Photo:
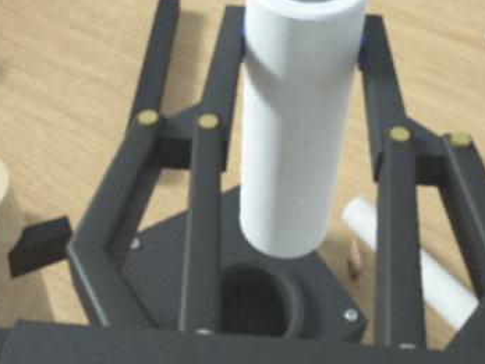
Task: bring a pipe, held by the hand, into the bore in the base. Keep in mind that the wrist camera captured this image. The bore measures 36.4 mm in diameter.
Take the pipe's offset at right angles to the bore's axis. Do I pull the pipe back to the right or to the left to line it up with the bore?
left
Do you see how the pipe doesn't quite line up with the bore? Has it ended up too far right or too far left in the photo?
It's ended up too far right.
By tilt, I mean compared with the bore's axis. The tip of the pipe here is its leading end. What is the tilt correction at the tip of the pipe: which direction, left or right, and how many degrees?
Left, 2°
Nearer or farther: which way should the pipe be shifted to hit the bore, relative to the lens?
Nearer
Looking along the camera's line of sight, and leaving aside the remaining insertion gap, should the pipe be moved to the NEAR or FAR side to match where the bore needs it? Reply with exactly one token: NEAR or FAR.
NEAR
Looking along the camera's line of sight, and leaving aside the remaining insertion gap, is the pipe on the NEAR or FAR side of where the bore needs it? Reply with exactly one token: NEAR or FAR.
FAR
